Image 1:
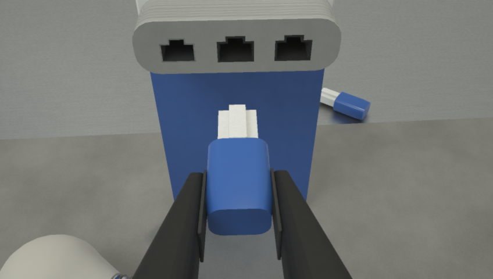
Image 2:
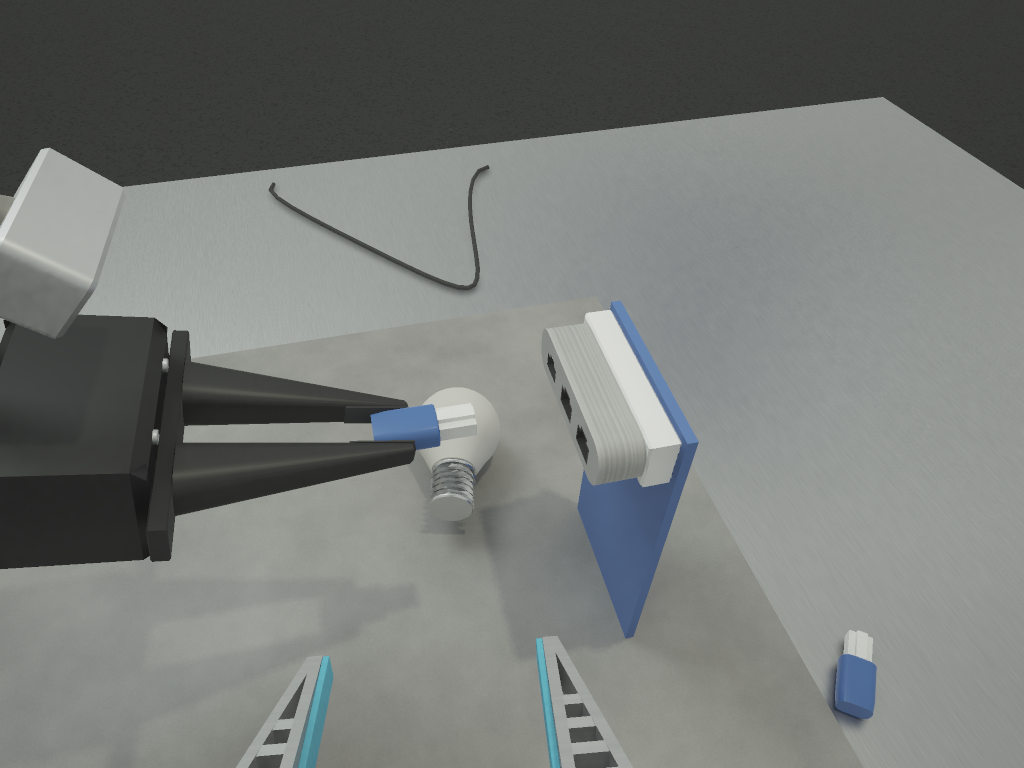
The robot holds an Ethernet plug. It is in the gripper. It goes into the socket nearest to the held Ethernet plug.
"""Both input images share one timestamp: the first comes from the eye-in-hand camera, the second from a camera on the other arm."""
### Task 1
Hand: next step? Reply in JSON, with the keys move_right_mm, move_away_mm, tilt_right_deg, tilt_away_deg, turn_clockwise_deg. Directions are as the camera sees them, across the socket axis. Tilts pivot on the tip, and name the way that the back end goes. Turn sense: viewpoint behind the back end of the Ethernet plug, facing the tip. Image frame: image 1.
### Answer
{"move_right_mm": 0.0, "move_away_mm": 0.0, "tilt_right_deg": 0, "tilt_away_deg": 0, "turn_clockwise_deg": 0}
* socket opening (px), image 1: (235, 51)
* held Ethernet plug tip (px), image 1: (237, 117)
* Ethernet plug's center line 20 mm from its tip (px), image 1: (238, 163)
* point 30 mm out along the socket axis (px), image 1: (237, 100)
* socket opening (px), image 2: (566, 404)
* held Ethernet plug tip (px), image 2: (474, 418)
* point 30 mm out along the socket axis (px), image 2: (495, 415)
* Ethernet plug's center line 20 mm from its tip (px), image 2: (424, 426)
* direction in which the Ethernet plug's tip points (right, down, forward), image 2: [0.97, -0.15, 0.19]
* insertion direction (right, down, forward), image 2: [0.97, -0.15, 0.19]
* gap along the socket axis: 38.6 mm
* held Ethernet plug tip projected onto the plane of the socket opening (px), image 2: (566, 404)
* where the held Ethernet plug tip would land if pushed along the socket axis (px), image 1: (235, 51)
